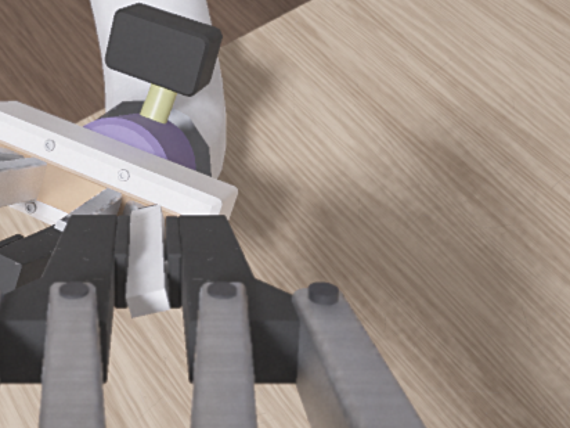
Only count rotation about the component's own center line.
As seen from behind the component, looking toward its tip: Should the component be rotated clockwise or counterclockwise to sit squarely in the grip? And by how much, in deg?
clockwise, 14°
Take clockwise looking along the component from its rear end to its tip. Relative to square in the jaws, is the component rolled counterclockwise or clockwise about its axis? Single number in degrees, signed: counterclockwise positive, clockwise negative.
14
